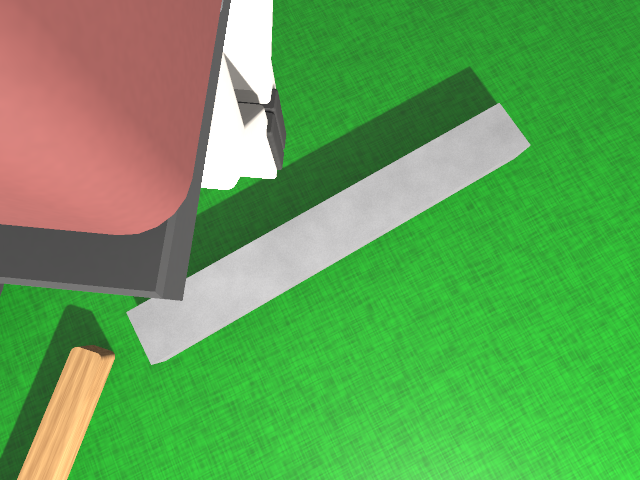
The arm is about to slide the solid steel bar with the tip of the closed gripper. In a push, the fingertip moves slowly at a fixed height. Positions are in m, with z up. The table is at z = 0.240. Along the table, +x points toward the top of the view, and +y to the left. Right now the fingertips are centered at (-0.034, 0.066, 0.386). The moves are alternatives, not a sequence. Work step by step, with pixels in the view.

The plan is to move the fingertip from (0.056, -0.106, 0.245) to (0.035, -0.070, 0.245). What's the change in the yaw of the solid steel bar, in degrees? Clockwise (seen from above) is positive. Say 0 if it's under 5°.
Center of mass: (335, 229)
Path: (542, 112) to (492, 141)
The line of the push goes through the center of mass.
That leaves almost no lever to turn it.
Answer: 0

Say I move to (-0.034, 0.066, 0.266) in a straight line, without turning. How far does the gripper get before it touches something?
Path of the gripper's tip: (254, 148) to (288, 233)
Height above the table: 0.146 m to 0.026 m
Nothing is in the way.
Answer: All the way

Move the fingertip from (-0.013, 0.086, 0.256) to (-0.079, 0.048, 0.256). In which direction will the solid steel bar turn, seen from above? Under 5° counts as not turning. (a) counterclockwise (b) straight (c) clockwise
Center of mass: (335, 229)
Path: (259, 204) to (319, 309)
Looking along the push, its line passes 0.034 m right of the center of mass.
Pushing on the right turns it counterclockwise.
Answer: a

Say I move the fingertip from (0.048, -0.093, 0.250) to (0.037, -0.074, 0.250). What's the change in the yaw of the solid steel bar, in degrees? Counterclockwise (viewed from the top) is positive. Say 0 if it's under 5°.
Center of mass: (335, 229)
Path: (527, 119) to (501, 134)
The line of the push goes through the center of mass.
That leaves almost no lever to turn it.
Answer: 0
